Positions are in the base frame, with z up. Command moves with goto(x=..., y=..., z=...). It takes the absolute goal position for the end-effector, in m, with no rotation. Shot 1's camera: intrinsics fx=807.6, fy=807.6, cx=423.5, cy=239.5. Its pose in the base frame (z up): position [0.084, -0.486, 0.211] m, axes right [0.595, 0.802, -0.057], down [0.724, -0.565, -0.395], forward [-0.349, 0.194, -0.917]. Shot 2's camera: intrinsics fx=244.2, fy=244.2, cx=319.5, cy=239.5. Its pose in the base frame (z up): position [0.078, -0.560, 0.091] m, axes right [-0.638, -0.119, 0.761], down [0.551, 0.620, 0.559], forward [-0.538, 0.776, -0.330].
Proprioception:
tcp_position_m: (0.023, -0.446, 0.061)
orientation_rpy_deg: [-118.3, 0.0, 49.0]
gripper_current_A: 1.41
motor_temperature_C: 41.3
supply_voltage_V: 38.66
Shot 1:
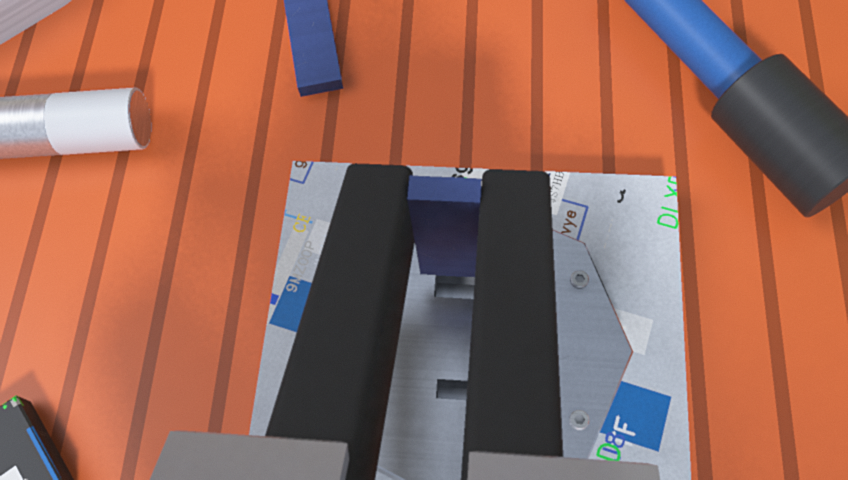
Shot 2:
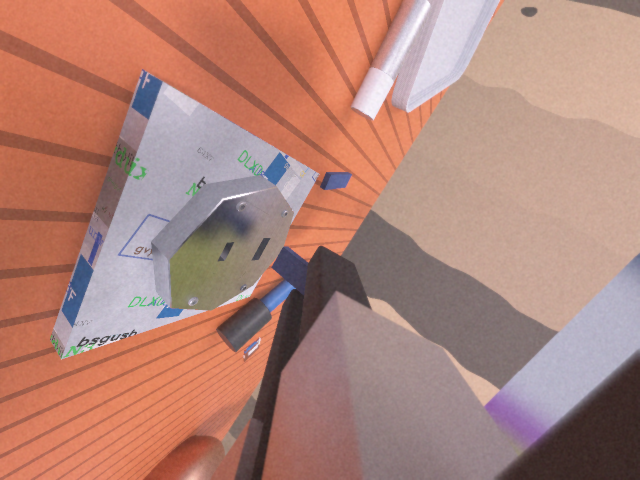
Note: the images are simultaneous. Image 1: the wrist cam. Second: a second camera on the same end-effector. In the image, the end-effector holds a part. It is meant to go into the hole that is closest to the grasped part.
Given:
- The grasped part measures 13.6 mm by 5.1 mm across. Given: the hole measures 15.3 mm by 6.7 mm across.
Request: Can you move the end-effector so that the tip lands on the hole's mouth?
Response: goto(x=0.025, y=-0.444, z=0.049)
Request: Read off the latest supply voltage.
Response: 38.66 V
